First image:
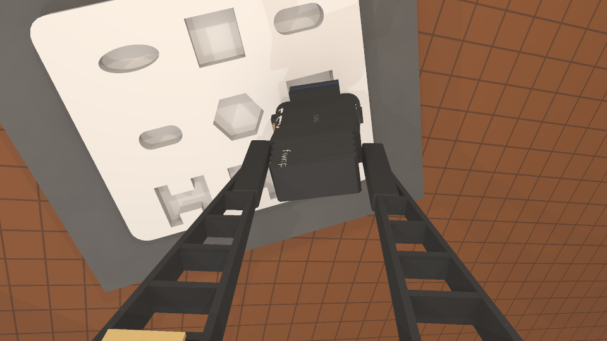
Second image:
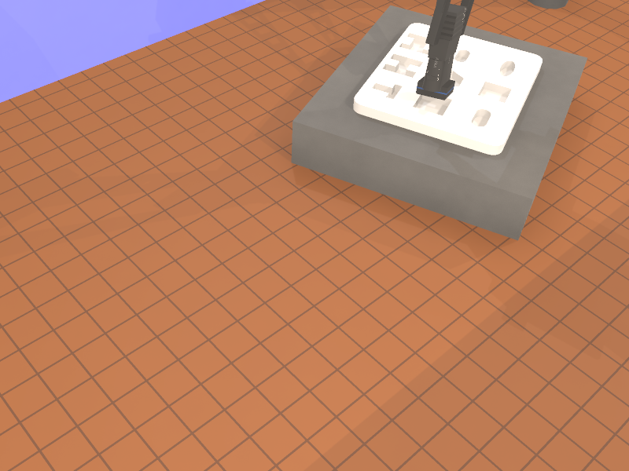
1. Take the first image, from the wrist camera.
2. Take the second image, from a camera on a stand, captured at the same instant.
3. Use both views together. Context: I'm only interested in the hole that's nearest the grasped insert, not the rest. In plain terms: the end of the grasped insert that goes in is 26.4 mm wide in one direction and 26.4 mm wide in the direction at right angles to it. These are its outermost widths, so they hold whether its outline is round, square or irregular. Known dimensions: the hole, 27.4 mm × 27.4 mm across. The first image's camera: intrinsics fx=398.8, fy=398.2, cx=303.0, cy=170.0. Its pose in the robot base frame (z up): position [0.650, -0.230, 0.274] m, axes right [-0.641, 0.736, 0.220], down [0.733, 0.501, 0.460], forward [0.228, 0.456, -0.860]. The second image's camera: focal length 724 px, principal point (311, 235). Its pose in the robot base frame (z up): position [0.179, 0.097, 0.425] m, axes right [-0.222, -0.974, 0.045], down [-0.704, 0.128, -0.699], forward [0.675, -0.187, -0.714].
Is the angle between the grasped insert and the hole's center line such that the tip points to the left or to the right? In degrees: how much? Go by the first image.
15° right
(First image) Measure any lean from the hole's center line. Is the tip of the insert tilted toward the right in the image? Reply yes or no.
yes
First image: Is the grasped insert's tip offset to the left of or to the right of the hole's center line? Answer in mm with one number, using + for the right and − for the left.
0.0
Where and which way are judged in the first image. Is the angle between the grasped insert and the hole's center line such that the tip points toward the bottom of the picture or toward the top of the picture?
up
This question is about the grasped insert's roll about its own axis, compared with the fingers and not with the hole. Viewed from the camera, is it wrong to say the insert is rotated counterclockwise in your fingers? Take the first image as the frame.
No
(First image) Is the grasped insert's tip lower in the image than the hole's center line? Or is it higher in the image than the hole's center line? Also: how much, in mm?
0.2 mm lower
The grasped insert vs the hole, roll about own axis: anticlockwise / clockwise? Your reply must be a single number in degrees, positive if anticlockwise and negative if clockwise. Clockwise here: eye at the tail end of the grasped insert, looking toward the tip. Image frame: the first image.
0
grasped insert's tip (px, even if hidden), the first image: (317, 104)
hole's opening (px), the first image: (313, 98)
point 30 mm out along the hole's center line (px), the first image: (327, 115)
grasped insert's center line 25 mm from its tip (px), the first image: (317, 125)
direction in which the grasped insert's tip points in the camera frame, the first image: [0.04, -0.56, 0.82]
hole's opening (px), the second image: (432, 103)
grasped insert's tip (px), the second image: (434, 93)
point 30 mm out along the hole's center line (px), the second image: (438, 73)
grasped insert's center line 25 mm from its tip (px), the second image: (440, 65)
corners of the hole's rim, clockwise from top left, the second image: (423, 91), (452, 99), (442, 115), (412, 106)
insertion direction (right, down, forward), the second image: [-0.05, 0.70, 0.71]
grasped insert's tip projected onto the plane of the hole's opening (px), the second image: (432, 103)
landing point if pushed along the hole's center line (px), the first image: (313, 98)
